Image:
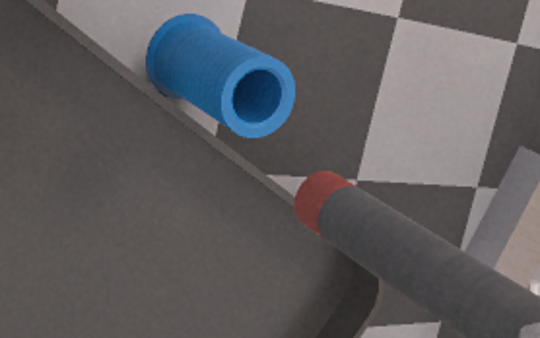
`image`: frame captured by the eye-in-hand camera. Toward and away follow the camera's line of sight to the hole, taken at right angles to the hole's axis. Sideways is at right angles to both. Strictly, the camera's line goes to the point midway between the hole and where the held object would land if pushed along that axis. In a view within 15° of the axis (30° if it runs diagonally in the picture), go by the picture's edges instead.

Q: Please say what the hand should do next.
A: Move the grasped pen 11.1 mm up in the image and 10.3 mm farther from the camera. Then push it straight in.
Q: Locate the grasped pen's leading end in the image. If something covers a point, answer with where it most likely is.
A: (316, 197)
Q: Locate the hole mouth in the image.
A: (258, 97)
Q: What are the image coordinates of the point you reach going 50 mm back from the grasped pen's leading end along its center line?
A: (501, 317)
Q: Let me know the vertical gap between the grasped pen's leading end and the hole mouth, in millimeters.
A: 52.0 mm
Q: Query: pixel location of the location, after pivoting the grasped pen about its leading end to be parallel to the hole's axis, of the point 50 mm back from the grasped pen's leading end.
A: (499, 315)
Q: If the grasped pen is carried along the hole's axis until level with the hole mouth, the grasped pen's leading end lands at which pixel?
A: (201, 119)
